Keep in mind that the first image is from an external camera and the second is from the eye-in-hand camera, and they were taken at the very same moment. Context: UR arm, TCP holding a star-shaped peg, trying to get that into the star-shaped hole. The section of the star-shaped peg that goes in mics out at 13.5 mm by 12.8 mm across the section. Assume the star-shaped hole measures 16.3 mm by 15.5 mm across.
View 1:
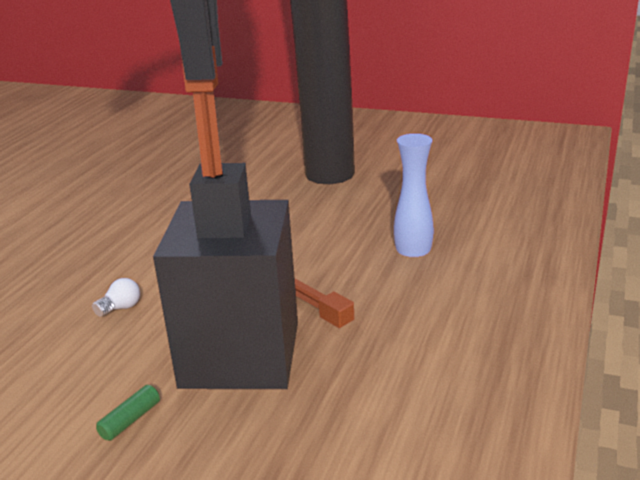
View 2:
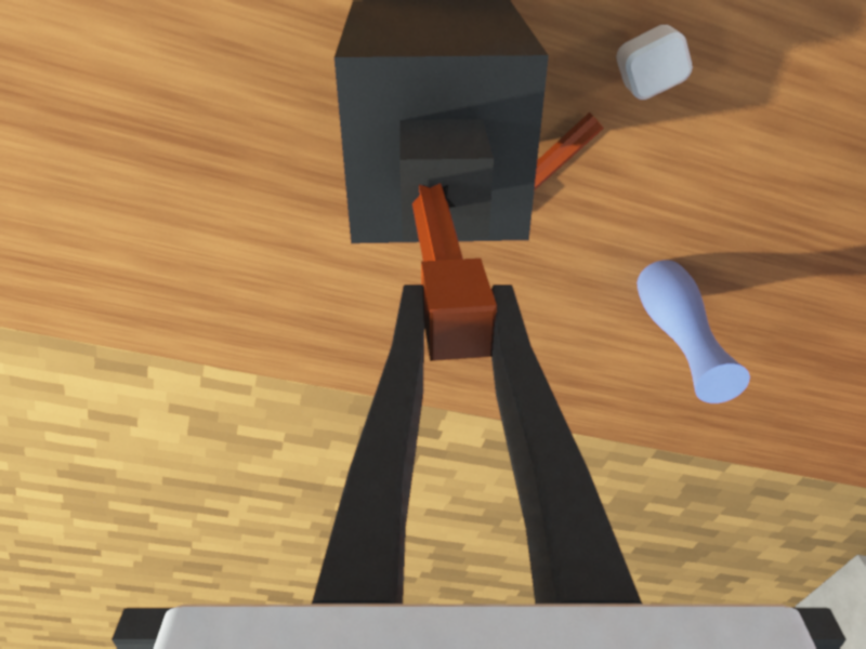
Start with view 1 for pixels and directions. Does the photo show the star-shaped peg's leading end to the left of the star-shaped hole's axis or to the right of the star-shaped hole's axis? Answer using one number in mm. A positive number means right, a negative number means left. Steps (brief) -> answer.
Tip at [212, 174], star-shaped hole at [216, 175]
Gap along the axis ≈ 2.3 mm
Pushed straight in, it lands at [212, 177]
Its miss has a component of 4.4 px left
Scale that way ≈ 1.44 px/mm
Offset = 4.4 / 1.44 = 3.1 mm
Final answer: -3.1

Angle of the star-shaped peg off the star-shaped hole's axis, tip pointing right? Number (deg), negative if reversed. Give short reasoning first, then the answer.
Tip at [212, 174]
50 mm back along its center line: [204, 103]
If it were straight, that would be at [203, 105]
The difference has a component of 1.0 px right
At about 1.51 px/mm, that's 1.0 / 1.51 = 0.7 mm
Its tail end leans asin(0.7 / 50) = 1° that way, so its tip points left
Final answer: -1

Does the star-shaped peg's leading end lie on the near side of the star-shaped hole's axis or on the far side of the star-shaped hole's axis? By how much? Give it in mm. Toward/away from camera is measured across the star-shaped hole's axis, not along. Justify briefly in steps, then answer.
View 1: tip at [212, 174], star-shaped hole at [216, 175]
View 2: tip at [429, 197], star-shaped hole at [435, 200]
Let g be the gap along the axis, d the offset away from view 1's camera, and s the offset to the right in view 1
s ≈ -3.0 mm
In view 1 it looks 1.4 mm out along the axis: 0.92 g + 0.4 d = 1.4
In view 2 it looks -2.1 mm across the axis (right is positive): 0.99 d + 0.15 s = -2.1
Solving: g = 2.2 mm, d = -1.7 mm
Final answer: Near side, 1.7 mm

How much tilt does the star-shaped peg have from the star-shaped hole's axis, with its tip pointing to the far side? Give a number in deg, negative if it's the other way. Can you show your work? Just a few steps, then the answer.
If it were straight, the star-shaped peg would be seen about 67° from end-on
It's seen about 71° from end-on
Its tail end leans 71 - 67 = 4° to the far side, so its tip points to the near side
Final answer: -4

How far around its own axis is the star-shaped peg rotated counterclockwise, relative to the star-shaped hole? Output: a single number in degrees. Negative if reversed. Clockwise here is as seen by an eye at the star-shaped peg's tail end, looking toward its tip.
0
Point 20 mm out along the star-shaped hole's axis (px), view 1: [213, 149]
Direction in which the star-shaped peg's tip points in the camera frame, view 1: [0.05, 0.91, 0.42]
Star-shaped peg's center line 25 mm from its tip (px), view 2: [437, 228]
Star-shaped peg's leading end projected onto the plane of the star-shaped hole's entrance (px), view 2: [429, 194]
